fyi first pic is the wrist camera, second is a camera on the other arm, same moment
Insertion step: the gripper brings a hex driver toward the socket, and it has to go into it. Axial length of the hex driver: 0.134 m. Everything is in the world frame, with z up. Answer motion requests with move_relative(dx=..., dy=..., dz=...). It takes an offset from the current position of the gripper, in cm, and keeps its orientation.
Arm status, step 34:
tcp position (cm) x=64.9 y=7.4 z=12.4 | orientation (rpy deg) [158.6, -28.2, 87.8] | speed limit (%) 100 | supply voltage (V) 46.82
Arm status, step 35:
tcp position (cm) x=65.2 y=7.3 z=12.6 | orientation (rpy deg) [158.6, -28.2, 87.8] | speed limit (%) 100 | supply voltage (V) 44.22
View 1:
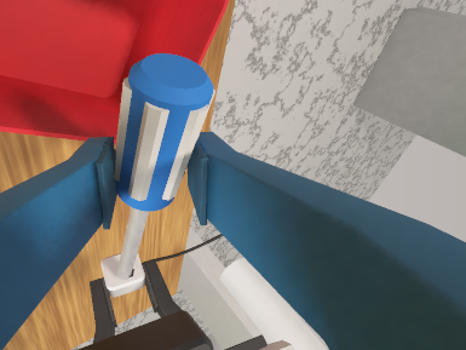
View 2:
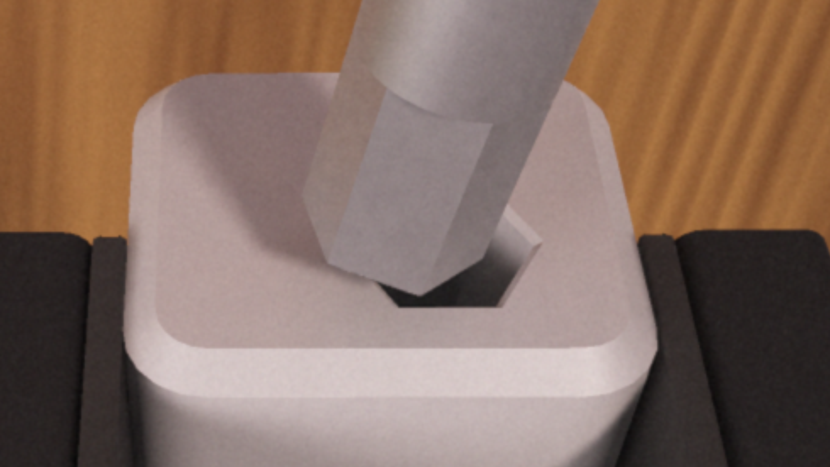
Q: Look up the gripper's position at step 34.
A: x=64.9 y=7.4 z=12.4
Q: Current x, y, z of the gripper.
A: x=65.2 y=7.3 z=12.6
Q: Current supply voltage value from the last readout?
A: 44.22 V
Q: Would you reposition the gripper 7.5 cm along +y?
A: move_relative(dx=0.0, dy=7.5, dz=0.0)
